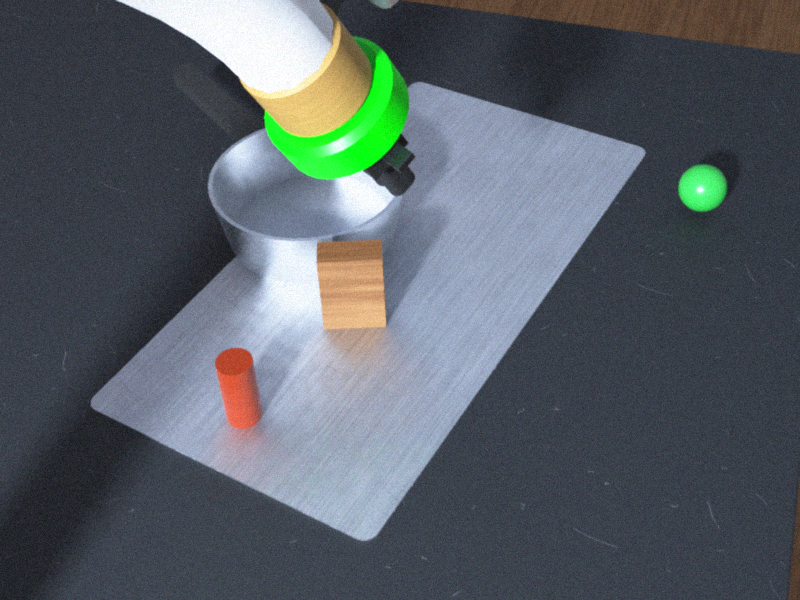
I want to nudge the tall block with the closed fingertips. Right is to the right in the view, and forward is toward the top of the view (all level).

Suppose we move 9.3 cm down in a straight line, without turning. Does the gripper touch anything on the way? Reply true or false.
false
